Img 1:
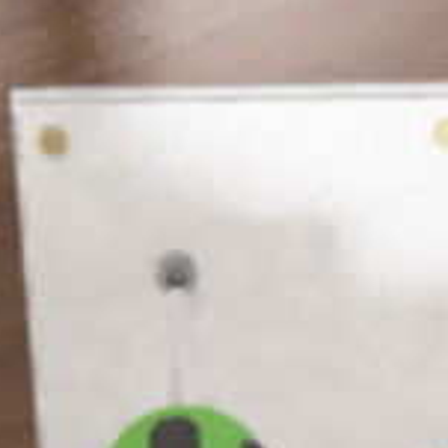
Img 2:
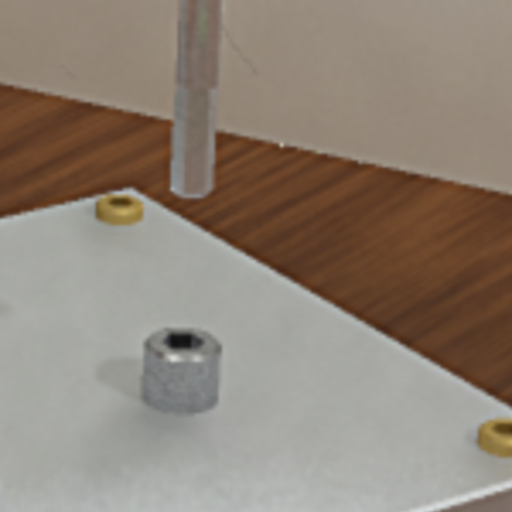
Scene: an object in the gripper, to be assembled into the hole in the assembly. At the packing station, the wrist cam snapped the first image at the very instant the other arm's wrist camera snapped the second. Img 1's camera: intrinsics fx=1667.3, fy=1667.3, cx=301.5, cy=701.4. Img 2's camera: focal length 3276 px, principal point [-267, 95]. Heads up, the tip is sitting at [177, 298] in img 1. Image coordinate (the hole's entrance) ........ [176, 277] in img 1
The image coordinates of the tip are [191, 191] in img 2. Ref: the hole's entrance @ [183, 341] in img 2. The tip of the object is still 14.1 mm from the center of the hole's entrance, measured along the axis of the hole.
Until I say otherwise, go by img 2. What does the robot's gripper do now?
It's lined up and straight, so push it straight in.
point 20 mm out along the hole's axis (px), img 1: [177, 306]
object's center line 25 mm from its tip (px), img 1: [179, 339]
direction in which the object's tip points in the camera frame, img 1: [-0.08, -0.45, 0.89]
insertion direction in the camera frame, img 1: [-0.07, -0.45, 0.89]
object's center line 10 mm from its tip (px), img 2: [197, 82]
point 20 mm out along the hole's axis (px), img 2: [195, 128]
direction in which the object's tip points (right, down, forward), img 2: [0.00, 0.93, 0.37]
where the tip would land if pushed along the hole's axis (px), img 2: [182, 341]
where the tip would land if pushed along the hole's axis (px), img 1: [176, 277]
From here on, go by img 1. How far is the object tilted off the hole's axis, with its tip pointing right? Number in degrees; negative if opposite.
0
